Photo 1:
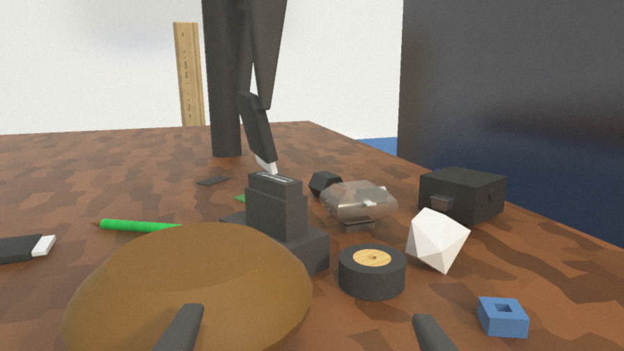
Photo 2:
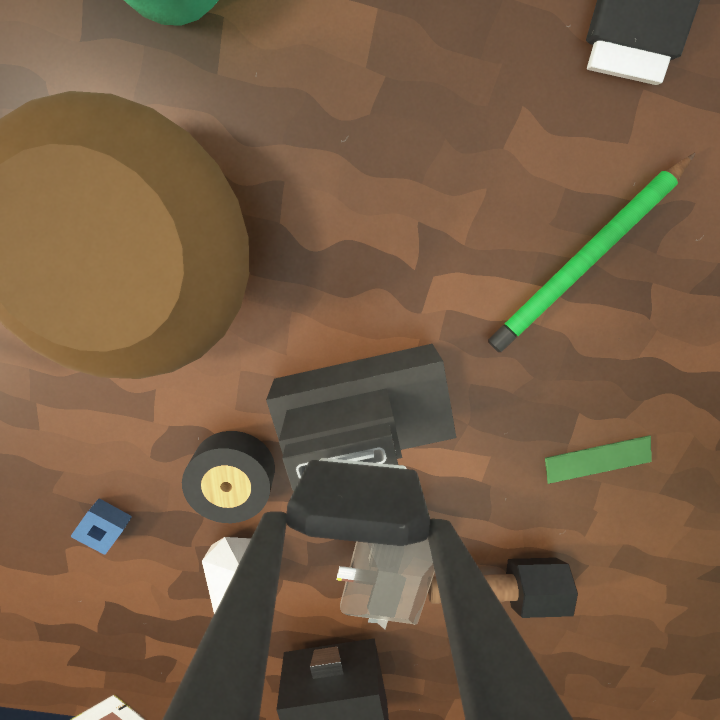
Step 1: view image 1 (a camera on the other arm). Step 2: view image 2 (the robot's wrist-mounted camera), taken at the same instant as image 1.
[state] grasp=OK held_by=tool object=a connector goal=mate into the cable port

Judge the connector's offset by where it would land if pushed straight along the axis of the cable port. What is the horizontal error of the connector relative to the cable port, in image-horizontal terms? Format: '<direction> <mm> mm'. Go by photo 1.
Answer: left 4 mm
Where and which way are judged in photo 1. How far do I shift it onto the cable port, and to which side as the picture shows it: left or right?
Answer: 4 mm to the right
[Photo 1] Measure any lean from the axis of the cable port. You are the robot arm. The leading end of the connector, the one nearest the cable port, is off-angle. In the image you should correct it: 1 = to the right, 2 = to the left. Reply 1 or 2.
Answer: 2
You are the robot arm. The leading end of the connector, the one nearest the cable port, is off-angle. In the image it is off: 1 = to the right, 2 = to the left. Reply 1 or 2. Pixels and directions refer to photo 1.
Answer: 1
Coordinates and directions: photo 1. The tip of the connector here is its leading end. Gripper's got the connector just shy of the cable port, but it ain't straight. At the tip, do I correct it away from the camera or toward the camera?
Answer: Toward
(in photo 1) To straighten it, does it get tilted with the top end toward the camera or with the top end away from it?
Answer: Top away
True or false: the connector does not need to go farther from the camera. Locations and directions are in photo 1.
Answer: True
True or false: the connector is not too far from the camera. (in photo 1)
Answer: False
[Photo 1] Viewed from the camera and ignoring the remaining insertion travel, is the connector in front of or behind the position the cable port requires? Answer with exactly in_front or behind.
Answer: behind
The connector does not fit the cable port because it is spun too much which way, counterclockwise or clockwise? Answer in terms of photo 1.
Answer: clockwise
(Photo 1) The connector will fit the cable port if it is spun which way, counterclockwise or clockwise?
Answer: counterclockwise
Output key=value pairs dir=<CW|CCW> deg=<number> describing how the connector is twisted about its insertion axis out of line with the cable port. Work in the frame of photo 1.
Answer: dir=CW deg=18
